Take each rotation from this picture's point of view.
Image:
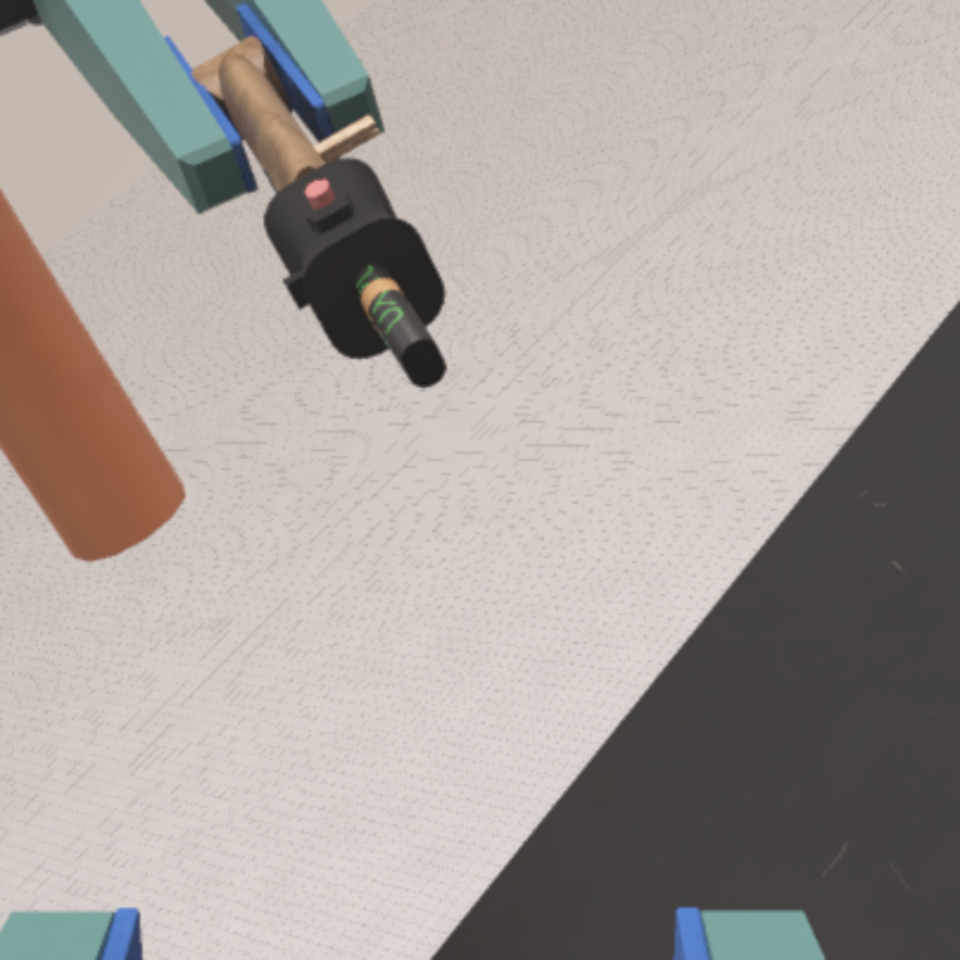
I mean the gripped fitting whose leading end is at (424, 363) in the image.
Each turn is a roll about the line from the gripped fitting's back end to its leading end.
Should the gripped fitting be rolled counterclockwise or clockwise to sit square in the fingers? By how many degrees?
8° clockwise
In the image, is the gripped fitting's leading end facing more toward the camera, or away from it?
Toward
